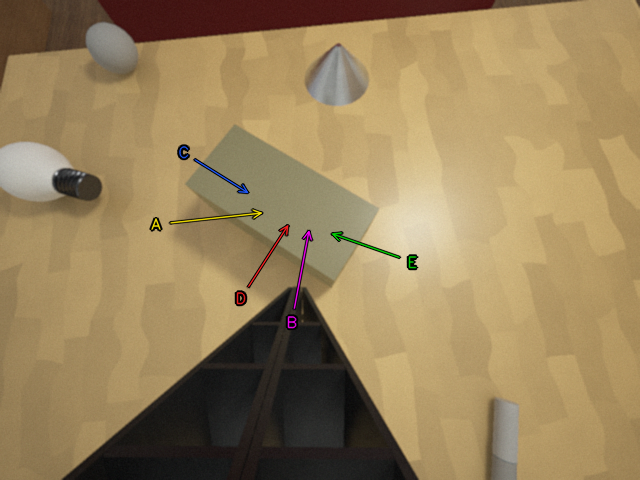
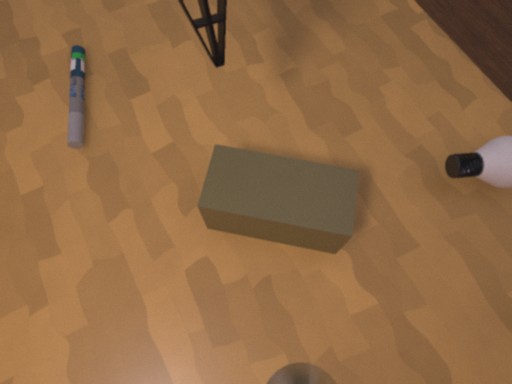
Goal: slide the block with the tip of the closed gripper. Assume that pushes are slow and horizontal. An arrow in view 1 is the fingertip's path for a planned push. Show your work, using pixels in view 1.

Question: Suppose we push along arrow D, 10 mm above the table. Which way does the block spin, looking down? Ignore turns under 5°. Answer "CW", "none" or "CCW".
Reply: Center of mass: [286, 212]
Path: [248, 286] to [287, 226]
Looking along the push, its line passes 1 mm right of the center of mass.
That leaves almost no lever to turn it.
Answer: none
